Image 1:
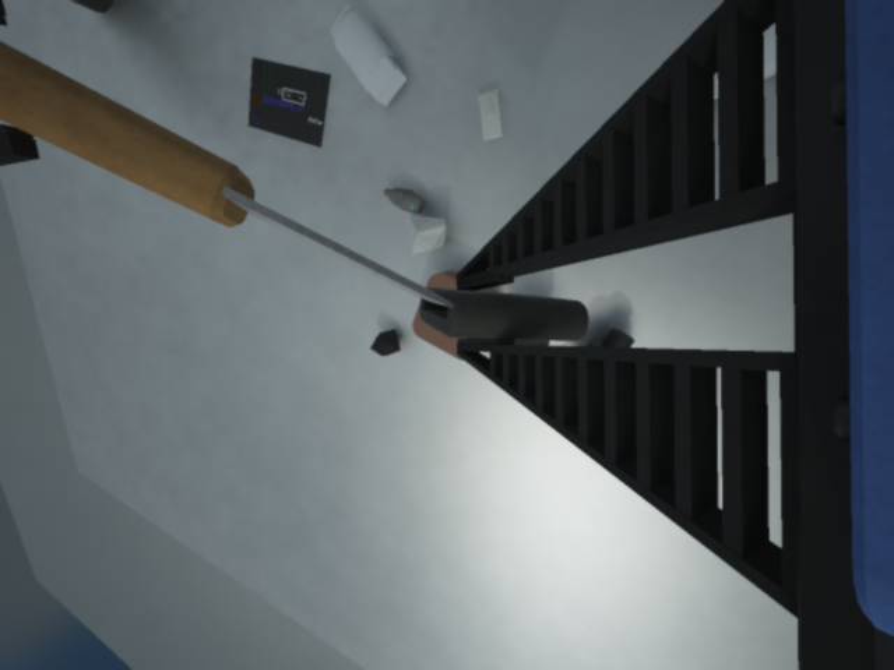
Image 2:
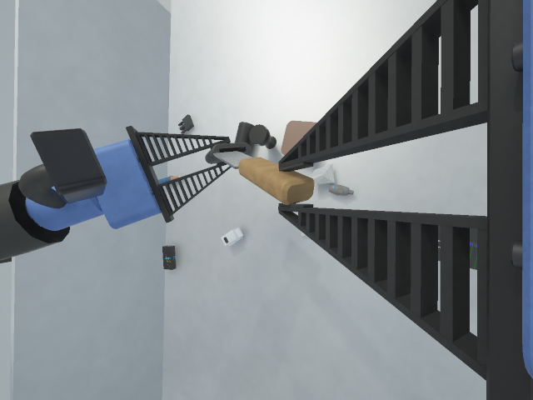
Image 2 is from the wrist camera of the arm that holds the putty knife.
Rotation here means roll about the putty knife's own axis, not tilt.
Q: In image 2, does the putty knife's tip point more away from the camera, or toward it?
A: Away
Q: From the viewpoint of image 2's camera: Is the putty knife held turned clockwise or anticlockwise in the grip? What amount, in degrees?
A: 12° anticlockwise
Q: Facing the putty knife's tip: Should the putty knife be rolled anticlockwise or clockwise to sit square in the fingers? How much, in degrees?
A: 12° anticlockwise
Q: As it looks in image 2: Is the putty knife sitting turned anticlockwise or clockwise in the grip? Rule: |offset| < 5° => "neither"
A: Anticlockwise
